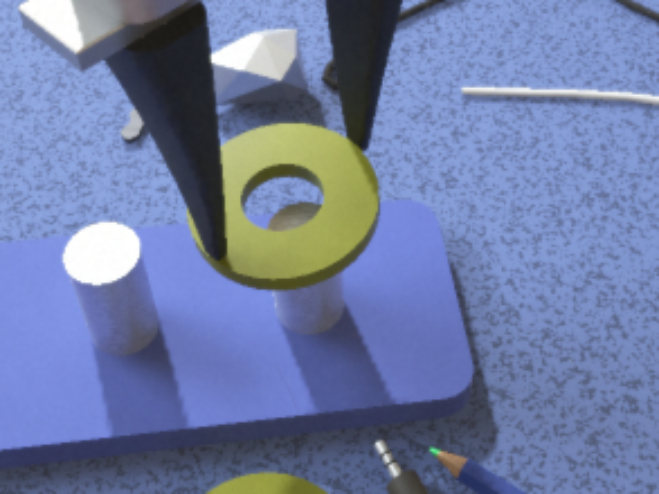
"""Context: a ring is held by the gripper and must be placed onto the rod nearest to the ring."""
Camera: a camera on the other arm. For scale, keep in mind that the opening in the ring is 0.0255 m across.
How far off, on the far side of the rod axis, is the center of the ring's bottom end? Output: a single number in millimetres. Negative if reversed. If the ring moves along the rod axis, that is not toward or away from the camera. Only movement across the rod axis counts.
+4
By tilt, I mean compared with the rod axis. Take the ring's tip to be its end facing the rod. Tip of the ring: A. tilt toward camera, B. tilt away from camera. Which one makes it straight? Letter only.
A
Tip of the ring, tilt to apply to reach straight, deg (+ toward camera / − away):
3°
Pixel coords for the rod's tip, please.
(304, 230)
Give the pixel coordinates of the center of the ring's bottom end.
(284, 209)
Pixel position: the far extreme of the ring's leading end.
(279, 137)
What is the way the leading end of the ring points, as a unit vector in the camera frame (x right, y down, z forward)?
[0.10, 0.65, 0.76]
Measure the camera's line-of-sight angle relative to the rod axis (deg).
38 degrees
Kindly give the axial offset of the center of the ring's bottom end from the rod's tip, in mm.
6 mm
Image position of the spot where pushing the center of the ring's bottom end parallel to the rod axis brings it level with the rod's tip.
(286, 222)
